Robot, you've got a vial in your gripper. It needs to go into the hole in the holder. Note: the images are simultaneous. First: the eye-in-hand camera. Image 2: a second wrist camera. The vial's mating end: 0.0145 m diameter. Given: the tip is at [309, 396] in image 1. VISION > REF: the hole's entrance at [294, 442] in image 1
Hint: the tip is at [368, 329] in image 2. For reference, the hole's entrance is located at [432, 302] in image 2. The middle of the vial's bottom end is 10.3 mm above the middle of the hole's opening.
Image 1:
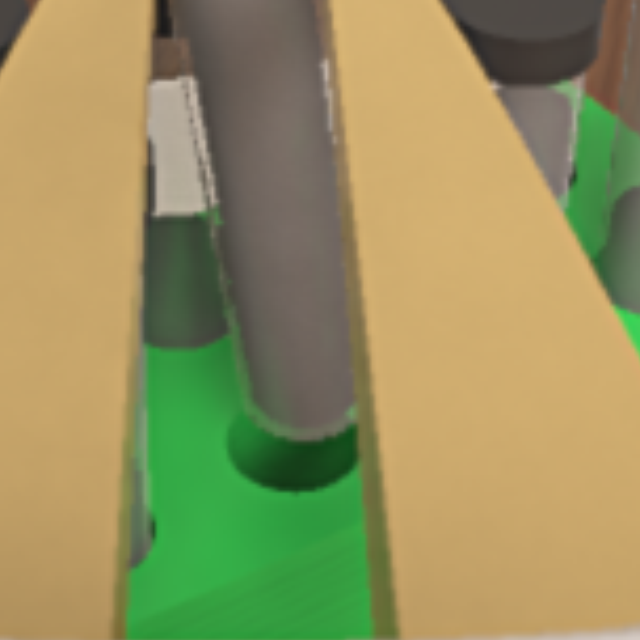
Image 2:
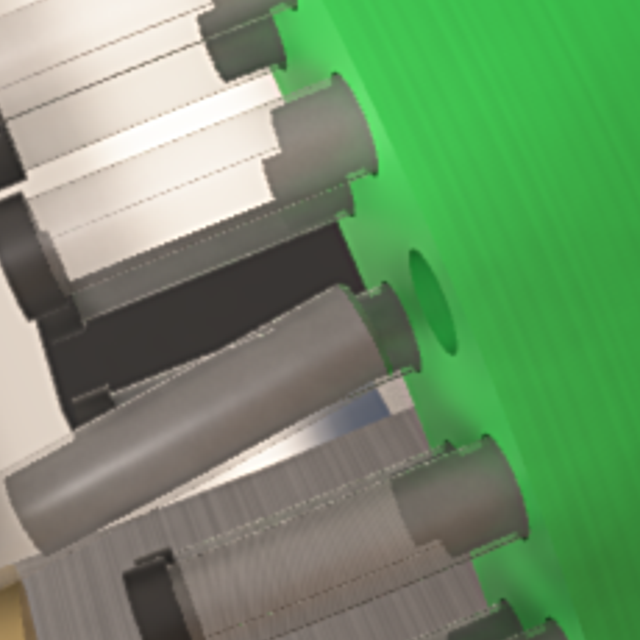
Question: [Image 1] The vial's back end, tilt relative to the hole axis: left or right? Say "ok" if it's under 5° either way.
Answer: left

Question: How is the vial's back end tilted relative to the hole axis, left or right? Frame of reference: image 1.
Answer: left

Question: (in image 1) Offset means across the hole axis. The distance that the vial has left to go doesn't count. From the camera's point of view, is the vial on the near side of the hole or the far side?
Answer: The near side.

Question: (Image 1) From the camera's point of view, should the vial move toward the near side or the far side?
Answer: Toward the far side.

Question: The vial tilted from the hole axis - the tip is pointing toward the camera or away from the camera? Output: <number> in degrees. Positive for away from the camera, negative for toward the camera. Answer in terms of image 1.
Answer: 1

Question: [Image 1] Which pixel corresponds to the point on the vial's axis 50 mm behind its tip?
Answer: [252, 29]

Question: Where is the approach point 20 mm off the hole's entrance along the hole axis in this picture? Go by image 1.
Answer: [299, 317]

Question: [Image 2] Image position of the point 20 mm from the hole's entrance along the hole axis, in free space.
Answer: [299, 356]

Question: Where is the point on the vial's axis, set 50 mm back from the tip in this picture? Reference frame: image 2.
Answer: [43, 508]

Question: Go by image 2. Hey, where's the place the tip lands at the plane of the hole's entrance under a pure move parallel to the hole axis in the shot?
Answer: [437, 300]

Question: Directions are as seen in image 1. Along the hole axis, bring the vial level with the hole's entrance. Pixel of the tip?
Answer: [306, 459]
